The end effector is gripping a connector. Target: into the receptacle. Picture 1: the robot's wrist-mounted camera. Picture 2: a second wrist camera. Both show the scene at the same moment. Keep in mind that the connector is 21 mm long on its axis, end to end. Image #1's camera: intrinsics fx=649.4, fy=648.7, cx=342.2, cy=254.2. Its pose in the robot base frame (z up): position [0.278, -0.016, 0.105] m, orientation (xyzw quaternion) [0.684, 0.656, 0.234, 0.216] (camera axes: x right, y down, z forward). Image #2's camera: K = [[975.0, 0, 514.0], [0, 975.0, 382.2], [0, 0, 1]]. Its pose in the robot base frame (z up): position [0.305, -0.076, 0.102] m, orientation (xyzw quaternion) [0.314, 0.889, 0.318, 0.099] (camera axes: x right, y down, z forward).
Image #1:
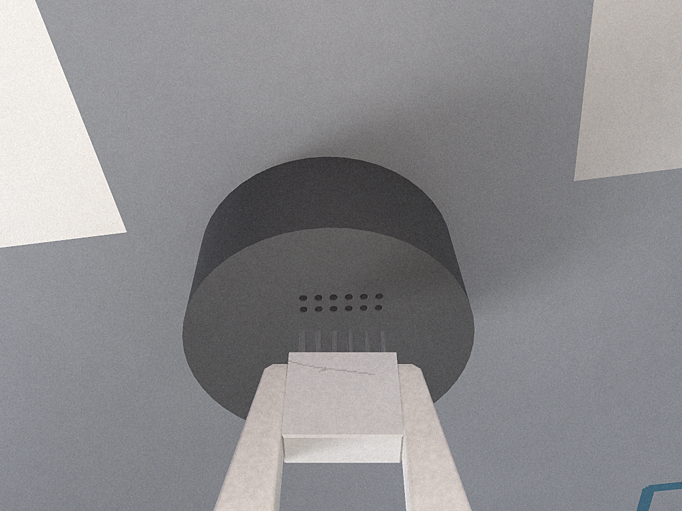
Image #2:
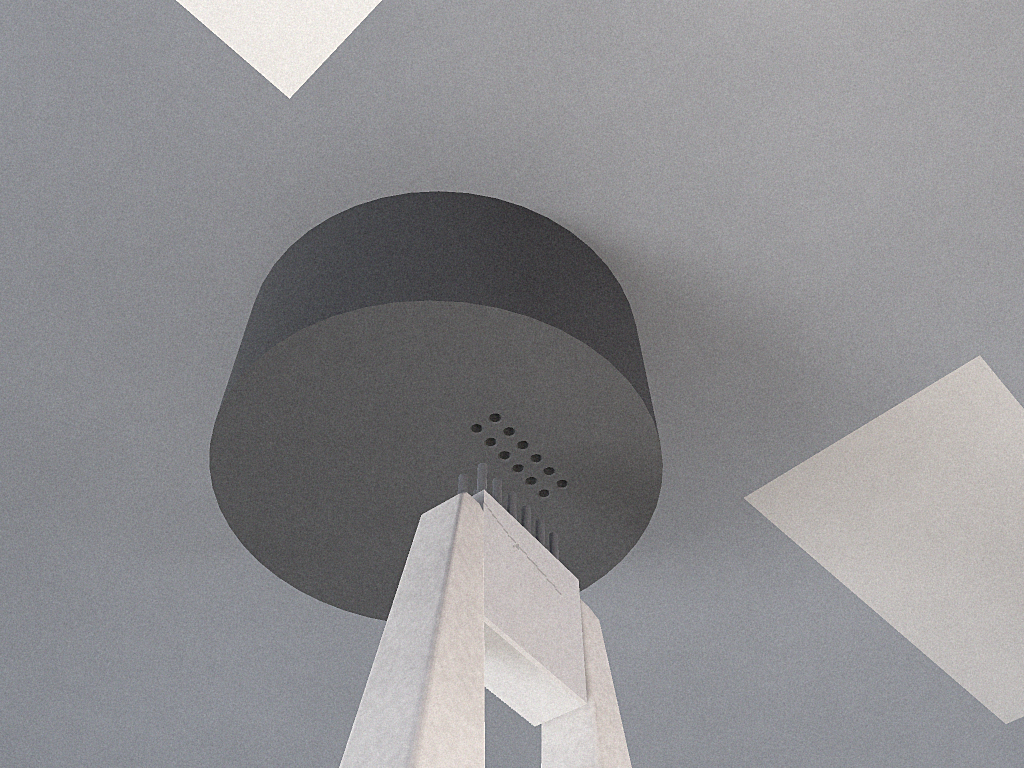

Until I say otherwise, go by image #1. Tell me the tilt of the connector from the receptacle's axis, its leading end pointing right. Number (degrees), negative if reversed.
2
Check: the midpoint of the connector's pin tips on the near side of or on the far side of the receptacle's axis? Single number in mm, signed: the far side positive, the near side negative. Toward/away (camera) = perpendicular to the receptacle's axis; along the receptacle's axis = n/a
1.7
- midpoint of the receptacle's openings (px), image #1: (341, 303)
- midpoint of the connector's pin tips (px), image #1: (342, 338)
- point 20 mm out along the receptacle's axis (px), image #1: (346, 395)
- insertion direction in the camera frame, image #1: [-0.04, -0.60, 0.80]
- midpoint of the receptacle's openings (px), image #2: (520, 457)
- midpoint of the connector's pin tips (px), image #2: (509, 506)
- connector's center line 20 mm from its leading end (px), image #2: (508, 661)
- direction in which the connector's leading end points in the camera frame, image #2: [0.00, -0.60, 0.80]
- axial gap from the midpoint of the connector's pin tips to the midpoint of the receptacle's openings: 6.6 mm
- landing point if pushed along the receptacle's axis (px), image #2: (508, 464)
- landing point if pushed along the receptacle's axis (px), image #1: (341, 310)
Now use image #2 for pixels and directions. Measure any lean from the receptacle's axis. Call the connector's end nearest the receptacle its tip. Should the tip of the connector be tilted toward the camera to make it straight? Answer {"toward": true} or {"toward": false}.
{"toward": true}
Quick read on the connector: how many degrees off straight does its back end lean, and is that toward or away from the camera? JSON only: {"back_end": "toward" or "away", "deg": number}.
{"back_end": "toward", "deg": 2}
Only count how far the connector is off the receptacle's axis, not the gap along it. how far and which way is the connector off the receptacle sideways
1.4 mm left
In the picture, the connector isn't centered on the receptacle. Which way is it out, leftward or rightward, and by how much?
Leftward, 1.4 mm
